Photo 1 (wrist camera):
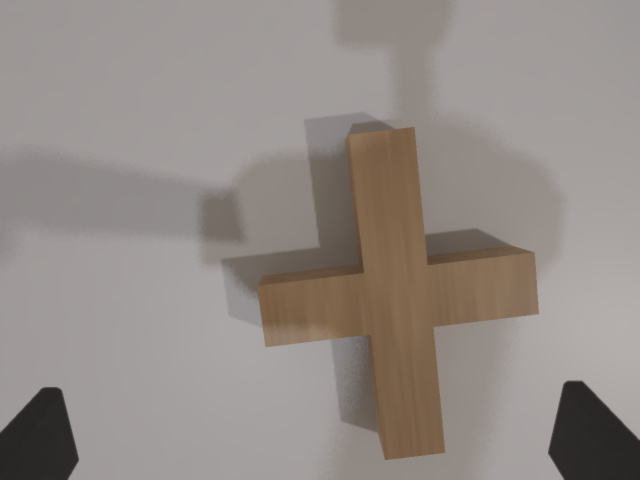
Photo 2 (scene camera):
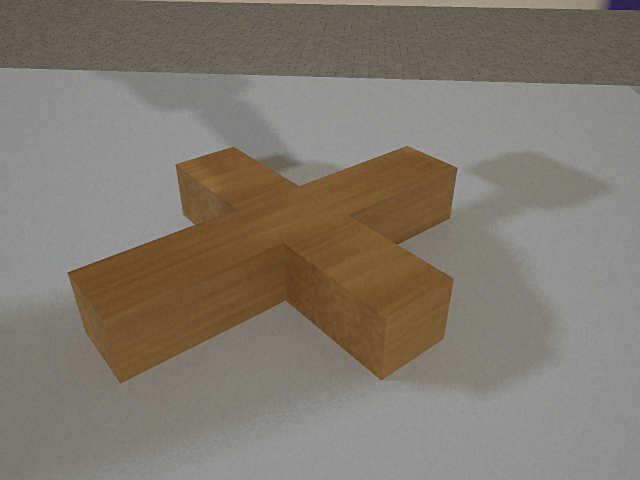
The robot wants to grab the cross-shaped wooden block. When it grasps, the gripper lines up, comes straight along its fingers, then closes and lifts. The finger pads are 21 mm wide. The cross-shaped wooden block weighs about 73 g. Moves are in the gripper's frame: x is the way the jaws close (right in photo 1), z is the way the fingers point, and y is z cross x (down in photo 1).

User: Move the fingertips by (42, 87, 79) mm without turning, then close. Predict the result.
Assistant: It's held firmly, and lifts cleanly.
